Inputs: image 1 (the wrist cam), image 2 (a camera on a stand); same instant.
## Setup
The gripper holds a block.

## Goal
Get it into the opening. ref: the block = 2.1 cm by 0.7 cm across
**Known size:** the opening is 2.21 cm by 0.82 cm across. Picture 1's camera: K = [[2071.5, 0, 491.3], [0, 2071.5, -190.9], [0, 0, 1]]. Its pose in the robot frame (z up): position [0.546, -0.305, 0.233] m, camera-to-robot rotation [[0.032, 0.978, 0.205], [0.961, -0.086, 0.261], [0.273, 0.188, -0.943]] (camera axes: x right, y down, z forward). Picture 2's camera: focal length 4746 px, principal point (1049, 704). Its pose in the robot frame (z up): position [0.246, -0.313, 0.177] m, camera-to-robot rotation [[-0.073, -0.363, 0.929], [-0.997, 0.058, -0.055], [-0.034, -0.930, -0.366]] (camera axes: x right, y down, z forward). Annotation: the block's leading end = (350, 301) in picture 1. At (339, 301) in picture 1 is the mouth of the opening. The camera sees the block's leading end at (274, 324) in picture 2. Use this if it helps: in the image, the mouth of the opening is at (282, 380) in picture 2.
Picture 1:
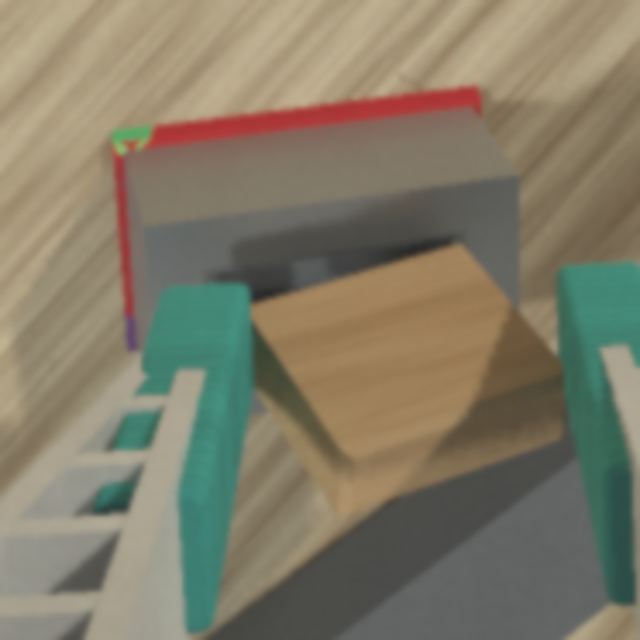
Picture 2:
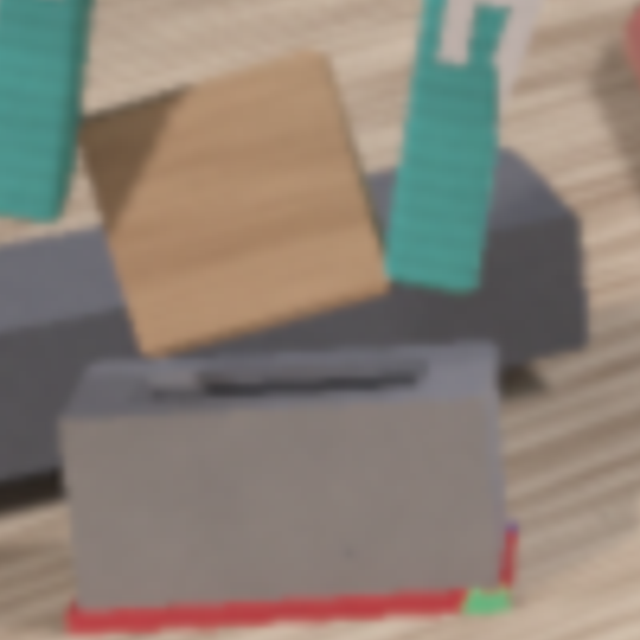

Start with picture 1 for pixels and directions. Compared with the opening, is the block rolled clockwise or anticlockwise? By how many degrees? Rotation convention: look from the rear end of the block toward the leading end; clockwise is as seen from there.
0°

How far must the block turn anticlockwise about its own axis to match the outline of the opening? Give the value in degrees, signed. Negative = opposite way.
0

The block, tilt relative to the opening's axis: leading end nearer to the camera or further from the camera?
nearer

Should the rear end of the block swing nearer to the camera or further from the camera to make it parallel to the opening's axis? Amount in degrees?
13° nearer

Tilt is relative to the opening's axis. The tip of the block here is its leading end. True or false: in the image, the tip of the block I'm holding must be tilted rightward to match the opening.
True

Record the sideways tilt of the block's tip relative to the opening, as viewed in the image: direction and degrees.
Left, 9°

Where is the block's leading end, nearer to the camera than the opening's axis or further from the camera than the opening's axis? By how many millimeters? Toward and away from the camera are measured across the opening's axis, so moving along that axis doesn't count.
3 mm nearer

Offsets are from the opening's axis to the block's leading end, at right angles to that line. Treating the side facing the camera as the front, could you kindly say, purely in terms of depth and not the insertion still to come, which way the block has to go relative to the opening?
Toward the back

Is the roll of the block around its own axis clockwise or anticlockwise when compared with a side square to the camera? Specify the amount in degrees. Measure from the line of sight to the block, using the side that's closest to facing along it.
30° clockwise
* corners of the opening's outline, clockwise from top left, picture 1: (216, 278), (455, 243), (457, 323), (221, 360)
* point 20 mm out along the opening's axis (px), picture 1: (389, 417)
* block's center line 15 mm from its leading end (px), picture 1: (428, 405)
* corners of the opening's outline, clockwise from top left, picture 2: (153, 376), (418, 361), (412, 384), (143, 398)
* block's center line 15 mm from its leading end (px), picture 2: (219, 148)
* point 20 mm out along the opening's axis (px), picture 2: (260, 142)
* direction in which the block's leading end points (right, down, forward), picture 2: [0.28, 0.95, 0.14]
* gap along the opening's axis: 5 mm
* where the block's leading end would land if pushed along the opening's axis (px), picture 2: (280, 388)
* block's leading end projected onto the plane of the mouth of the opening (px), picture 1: (338, 273)
